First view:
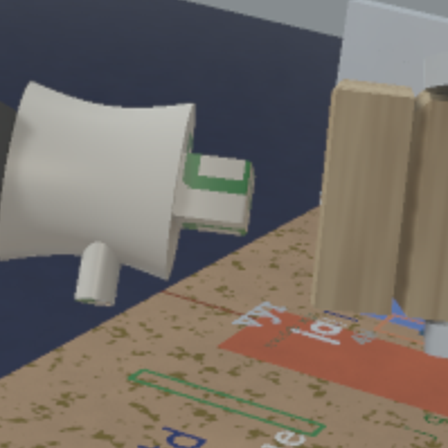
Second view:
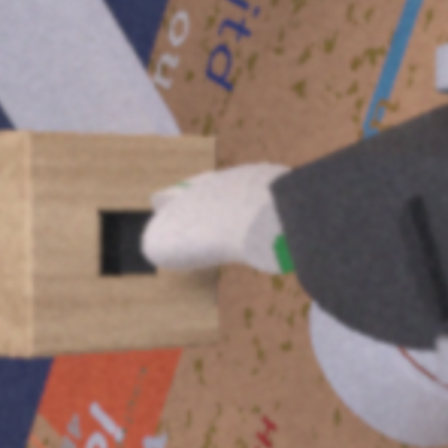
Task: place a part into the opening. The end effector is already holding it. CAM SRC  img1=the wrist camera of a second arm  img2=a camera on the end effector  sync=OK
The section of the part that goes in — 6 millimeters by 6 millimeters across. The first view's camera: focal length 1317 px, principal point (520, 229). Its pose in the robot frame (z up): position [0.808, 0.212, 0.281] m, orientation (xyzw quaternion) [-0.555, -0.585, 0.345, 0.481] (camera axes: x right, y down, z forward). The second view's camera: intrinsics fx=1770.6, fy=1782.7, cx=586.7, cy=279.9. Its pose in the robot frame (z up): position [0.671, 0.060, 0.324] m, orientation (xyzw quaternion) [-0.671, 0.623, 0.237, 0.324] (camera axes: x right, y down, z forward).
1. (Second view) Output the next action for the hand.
Turn the part 20° clockwise, as seen from its rear end. Shift the part 2.4 mm toward the bottom of the picture and 1.8 mm nearer to the camera. Then guide it straight in.
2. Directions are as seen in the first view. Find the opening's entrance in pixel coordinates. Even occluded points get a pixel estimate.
(325, 185)
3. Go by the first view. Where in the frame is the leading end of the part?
(249, 199)
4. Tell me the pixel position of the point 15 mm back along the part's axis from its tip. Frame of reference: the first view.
(88, 179)
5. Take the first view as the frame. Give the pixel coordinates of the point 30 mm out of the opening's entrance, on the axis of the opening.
(8, 151)
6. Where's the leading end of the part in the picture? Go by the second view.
(186, 215)
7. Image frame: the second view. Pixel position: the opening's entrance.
(128, 242)
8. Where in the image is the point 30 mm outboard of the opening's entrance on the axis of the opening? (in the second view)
(325, 244)
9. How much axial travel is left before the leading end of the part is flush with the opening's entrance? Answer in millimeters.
7.0 mm
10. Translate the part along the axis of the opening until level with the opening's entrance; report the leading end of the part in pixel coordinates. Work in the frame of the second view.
(144, 216)
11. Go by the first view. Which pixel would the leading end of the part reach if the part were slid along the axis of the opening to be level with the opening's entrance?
(322, 207)
